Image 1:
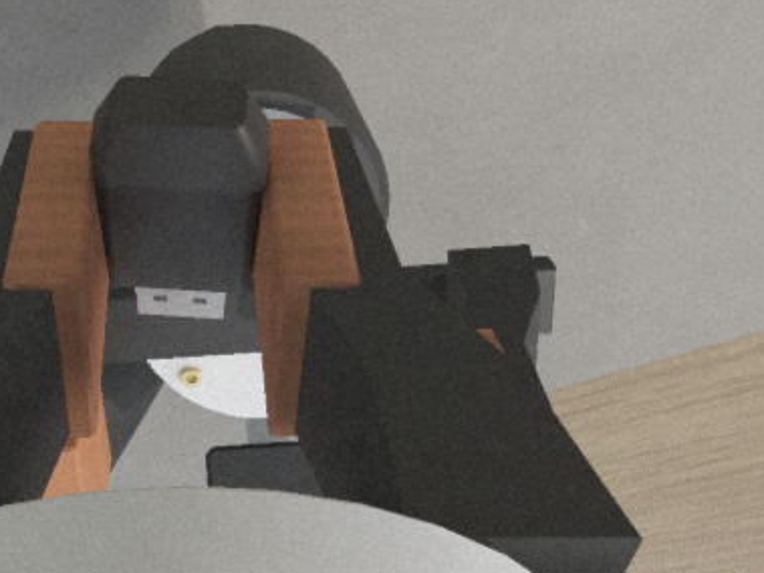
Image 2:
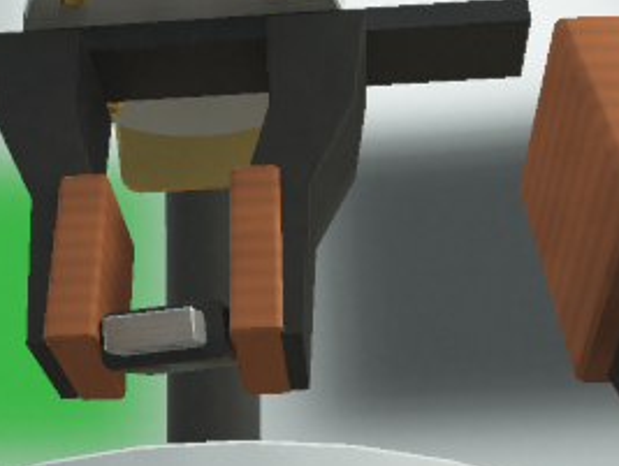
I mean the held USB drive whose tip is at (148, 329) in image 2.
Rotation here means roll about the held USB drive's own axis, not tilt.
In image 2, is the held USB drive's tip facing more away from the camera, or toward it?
Toward
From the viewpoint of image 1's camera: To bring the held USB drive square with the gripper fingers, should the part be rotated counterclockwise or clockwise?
Counterclockwise
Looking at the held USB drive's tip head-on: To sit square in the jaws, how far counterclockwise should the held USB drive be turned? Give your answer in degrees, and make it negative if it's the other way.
-5
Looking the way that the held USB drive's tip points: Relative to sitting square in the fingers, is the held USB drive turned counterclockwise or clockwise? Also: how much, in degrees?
5° clockwise
